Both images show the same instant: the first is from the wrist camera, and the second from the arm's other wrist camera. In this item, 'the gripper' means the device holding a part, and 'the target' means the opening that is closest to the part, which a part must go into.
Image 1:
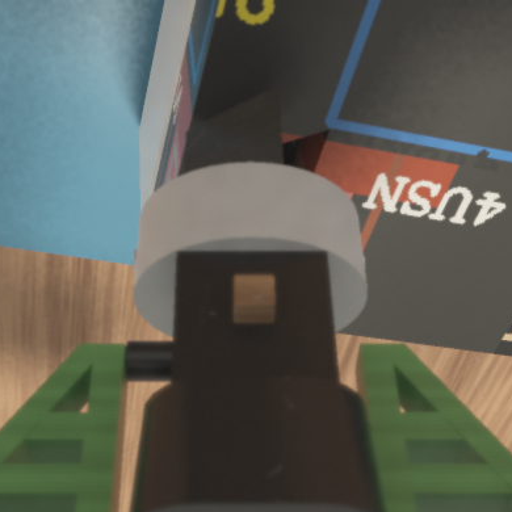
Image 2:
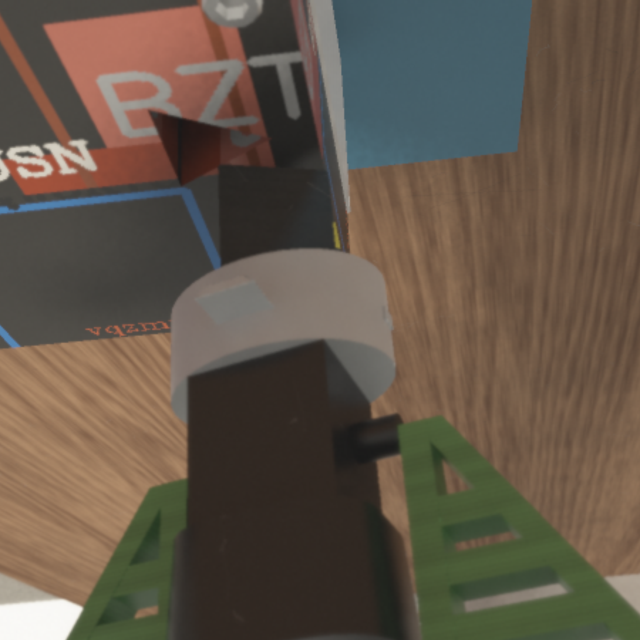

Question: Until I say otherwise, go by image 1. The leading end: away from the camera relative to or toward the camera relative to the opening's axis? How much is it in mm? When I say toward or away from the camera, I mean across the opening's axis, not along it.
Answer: toward, 9 mm

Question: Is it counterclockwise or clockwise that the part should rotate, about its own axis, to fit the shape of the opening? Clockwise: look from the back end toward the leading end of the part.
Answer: clockwise

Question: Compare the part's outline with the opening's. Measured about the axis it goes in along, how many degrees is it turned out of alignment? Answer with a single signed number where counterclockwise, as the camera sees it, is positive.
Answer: +14 degrees

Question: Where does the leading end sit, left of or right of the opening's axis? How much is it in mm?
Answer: left, 4 mm

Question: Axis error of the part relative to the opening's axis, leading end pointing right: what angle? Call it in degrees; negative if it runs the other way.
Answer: 5

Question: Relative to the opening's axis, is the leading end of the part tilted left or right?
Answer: right

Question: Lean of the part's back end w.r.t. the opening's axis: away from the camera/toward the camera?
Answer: away

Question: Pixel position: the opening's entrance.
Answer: [283, 171]

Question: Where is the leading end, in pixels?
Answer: [246, 128]

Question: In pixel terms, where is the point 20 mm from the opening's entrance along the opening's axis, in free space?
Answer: [302, 264]

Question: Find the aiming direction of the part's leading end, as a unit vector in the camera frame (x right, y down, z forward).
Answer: [0.00, -0.81, 0.59]

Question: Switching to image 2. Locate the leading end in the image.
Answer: [270, 188]

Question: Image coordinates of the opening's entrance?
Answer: [200, 146]

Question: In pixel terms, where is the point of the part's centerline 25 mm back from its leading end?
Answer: [280, 357]

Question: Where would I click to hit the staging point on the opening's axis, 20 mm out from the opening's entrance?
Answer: [200, 294]

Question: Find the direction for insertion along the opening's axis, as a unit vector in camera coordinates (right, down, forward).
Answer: [-0.05, -0.93, 0.36]

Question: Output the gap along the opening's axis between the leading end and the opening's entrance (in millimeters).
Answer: 2 mm

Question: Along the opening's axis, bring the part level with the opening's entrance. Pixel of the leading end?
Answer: [269, 173]

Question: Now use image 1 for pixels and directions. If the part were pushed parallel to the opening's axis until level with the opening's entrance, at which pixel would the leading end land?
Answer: [244, 119]
